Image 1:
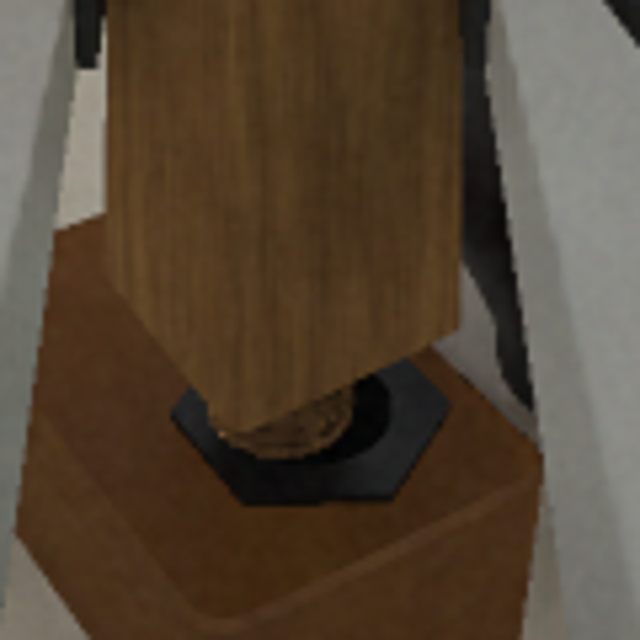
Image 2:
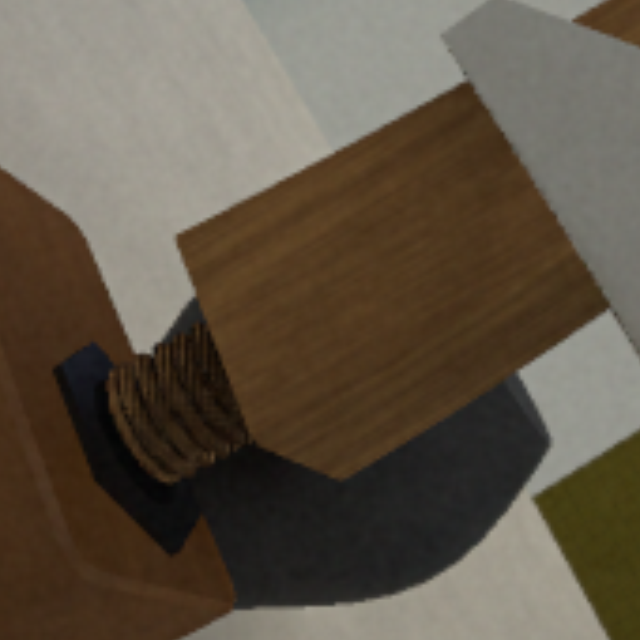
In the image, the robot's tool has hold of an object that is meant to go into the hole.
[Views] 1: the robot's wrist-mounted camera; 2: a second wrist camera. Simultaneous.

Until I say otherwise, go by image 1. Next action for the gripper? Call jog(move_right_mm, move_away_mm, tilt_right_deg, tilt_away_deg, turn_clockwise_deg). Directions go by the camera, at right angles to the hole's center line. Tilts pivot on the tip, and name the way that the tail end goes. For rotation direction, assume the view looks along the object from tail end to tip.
jog(3.3, 2.8, 0, 4, 0)
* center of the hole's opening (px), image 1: (311, 407)
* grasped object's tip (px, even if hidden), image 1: (280, 404)
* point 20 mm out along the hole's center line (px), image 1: (313, 267)
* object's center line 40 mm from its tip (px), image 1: (281, 116)
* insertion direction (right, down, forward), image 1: [0.00, 0.87, 0.49]
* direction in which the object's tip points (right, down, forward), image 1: [0.00, 0.83, 0.55]
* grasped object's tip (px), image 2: (142, 426)
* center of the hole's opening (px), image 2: (135, 442)
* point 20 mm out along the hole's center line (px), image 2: (275, 359)
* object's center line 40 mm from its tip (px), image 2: (442, 258)
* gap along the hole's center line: 3.1 mm
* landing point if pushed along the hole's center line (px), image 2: (120, 439)
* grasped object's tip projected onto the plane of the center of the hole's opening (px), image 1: (280, 425)

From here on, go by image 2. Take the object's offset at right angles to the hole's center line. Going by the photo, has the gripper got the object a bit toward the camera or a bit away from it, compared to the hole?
A bit toward the camera, 4.2 mm.

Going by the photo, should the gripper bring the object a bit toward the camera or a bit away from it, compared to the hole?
A bit away from the camera, 4.2 mm.

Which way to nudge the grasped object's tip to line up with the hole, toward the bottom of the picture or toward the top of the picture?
down

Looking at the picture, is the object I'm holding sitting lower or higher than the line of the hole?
higher
